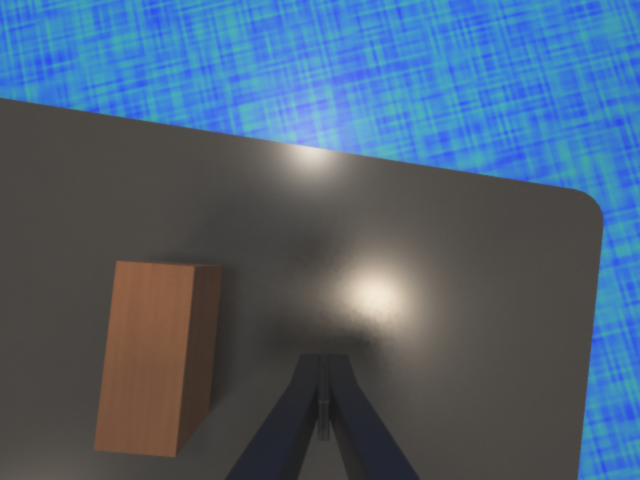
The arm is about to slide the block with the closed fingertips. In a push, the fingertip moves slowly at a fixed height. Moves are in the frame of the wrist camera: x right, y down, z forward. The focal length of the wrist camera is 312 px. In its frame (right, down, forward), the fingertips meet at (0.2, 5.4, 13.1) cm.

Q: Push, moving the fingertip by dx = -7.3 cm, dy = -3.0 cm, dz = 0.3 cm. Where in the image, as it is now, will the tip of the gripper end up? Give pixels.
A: (153, 297)

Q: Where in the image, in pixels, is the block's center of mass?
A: (167, 345)

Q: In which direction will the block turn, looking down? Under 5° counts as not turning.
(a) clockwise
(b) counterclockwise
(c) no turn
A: b

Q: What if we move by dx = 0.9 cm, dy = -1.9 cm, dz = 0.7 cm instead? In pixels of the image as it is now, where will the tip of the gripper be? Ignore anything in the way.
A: (344, 319)
